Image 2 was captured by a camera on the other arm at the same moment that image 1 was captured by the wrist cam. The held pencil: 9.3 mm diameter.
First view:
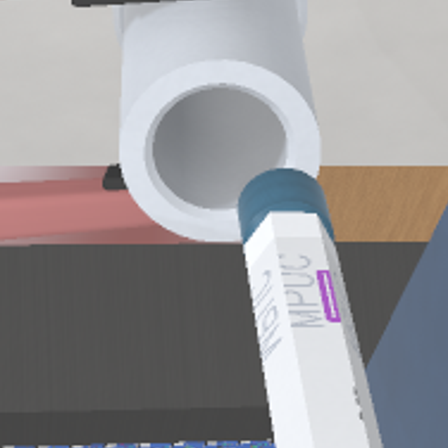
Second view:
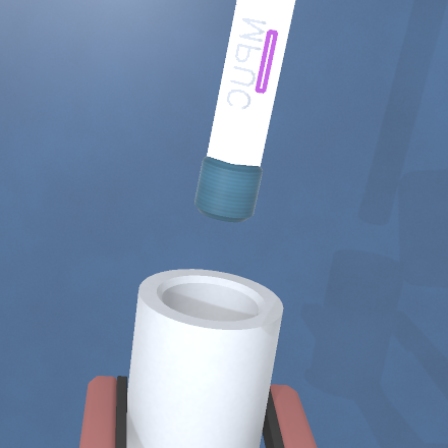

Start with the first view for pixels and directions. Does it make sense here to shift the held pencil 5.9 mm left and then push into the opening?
Not yet. Tilt the held pencil's rear end 2° left and 4° toward the camera, pivoting on its leading end. Then make that move, and slide it straight in.
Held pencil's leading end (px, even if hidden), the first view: (280, 202)
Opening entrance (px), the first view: (220, 153)
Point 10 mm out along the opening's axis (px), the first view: (223, 194)
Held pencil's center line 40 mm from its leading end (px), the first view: (326, 433)
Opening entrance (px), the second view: (210, 297)
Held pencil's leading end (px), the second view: (222, 214)
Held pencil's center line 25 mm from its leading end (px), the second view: (255, 51)
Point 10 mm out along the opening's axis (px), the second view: (219, 235)
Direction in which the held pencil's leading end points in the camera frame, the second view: [-0.17, 0.94, 0.28]
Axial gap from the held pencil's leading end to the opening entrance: 11.4 mm
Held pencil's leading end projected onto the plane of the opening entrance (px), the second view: (213, 282)
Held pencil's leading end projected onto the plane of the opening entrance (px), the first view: (274, 155)
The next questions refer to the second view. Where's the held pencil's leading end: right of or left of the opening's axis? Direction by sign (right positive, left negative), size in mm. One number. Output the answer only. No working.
0.0
